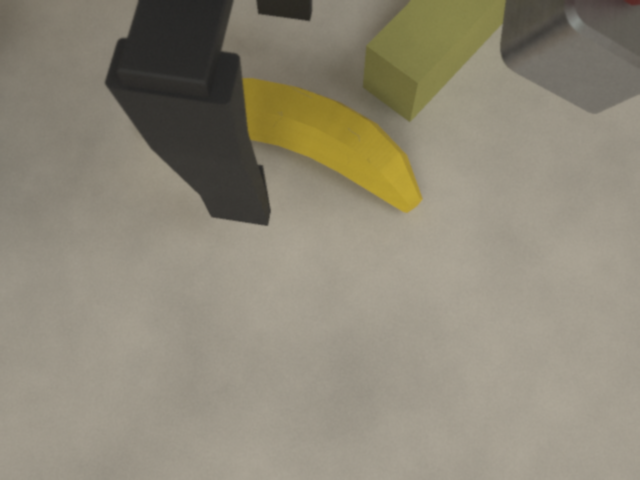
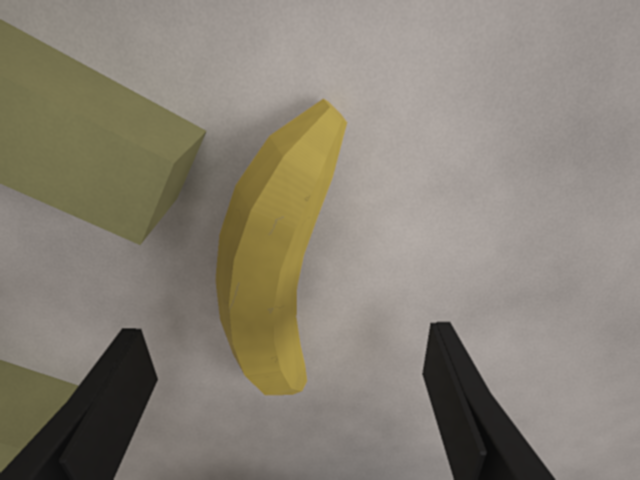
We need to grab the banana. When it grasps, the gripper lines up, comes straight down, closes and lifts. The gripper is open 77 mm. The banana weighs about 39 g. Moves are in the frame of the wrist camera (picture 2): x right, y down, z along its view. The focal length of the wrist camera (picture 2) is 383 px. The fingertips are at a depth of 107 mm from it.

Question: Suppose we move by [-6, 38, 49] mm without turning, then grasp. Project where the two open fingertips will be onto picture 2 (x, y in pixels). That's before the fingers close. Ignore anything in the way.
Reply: [188, 410] and [377, 407]

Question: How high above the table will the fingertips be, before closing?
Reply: 12 mm

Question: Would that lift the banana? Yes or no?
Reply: No

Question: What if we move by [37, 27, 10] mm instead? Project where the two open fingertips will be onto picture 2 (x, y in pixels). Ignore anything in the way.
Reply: [287, 433] and [538, 428]

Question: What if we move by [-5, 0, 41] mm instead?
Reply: [185, 322] and [384, 318]

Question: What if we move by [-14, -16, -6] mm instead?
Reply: [87, 300] and [377, 294]
